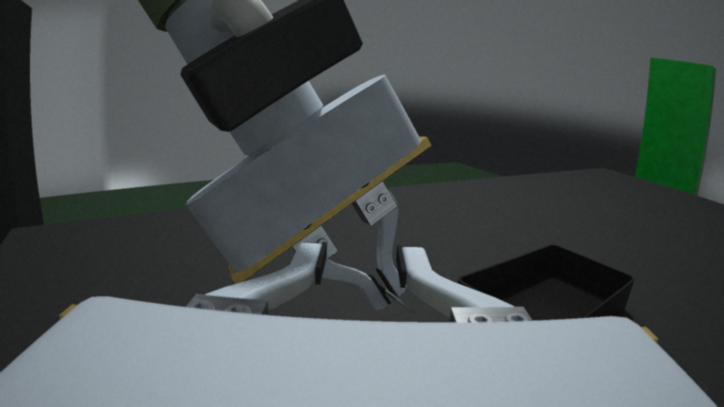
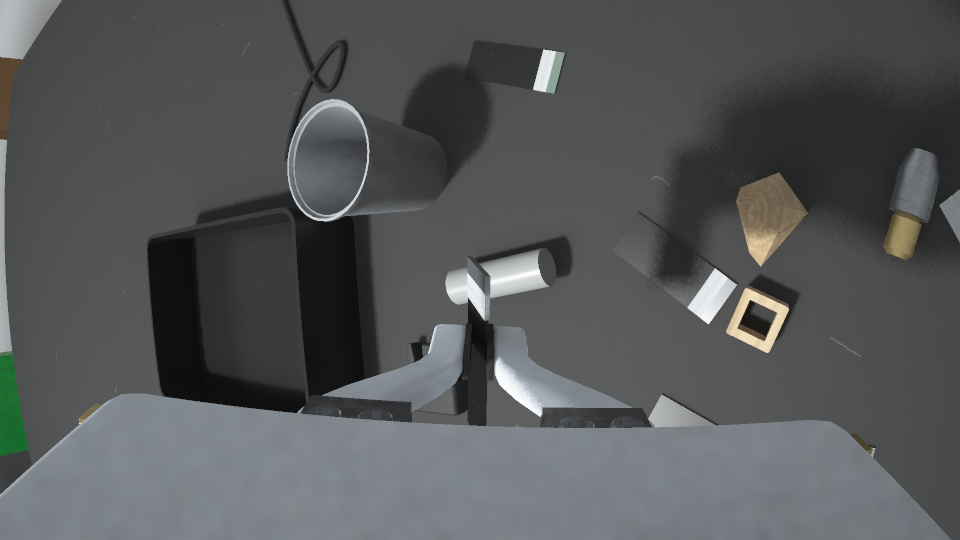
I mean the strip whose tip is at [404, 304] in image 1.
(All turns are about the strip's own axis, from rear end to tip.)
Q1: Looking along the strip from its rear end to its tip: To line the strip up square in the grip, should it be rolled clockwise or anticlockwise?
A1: anticlockwise

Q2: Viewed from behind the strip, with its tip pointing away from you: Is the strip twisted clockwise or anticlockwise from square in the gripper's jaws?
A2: clockwise
